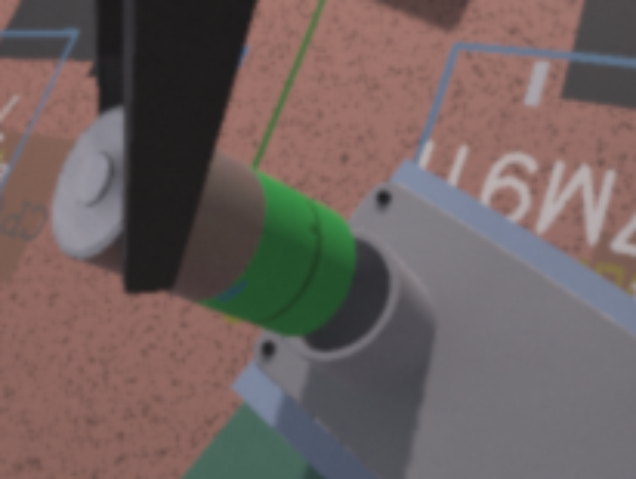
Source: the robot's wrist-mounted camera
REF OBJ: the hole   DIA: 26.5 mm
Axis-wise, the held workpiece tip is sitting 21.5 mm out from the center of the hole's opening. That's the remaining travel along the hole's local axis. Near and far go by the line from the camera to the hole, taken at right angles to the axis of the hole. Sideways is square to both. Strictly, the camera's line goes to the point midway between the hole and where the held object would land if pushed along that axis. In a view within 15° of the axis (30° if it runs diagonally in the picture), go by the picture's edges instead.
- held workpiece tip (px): (303, 271)
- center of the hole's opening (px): (334, 293)
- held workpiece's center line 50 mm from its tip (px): (97, 180)
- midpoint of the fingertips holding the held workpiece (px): (133, 215)
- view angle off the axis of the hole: 34 degrees
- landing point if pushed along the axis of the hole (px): (349, 310)
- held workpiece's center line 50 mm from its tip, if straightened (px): (150, 145)
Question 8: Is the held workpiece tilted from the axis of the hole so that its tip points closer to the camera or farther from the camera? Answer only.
closer
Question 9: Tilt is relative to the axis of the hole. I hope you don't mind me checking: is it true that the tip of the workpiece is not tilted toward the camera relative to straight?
No
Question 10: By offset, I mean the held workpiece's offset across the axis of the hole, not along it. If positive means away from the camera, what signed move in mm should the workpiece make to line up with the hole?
+6.0 mm
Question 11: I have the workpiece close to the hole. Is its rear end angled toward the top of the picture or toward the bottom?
Bottom
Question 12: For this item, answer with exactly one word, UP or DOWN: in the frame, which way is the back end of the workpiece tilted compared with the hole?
DOWN
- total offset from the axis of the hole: 6.0 mm
